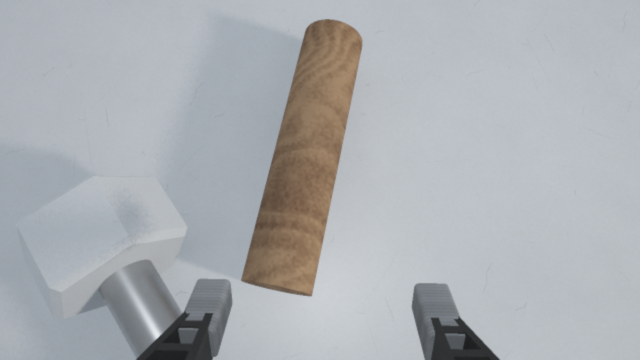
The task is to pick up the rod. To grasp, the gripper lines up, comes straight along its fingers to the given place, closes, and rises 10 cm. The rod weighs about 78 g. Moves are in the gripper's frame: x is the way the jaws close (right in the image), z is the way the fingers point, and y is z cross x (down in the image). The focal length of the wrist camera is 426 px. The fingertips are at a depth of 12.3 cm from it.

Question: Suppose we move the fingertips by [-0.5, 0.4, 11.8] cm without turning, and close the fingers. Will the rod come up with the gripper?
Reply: Yes

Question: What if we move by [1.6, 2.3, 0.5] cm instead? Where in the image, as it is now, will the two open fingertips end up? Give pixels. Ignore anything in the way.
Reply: [289, 339] and [450, 342]

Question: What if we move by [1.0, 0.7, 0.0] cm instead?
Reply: [268, 310] and [445, 314]
